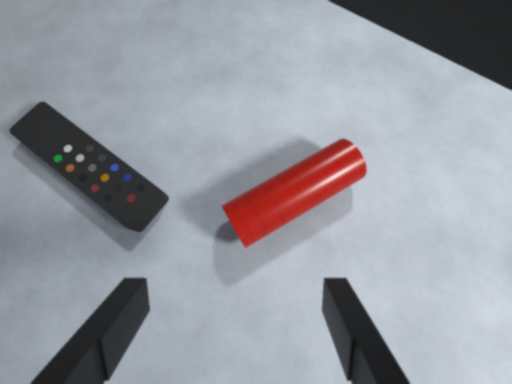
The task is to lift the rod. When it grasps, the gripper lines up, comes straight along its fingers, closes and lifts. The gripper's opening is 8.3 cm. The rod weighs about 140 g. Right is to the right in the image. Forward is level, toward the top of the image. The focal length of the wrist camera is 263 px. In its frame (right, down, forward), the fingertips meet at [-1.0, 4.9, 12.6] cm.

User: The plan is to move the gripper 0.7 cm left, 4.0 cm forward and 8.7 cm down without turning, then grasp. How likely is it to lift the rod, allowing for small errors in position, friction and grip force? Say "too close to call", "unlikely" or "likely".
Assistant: unlikely

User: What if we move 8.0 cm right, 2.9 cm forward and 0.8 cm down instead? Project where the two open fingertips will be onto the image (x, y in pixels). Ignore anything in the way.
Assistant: [310, 235] and [465, 235]
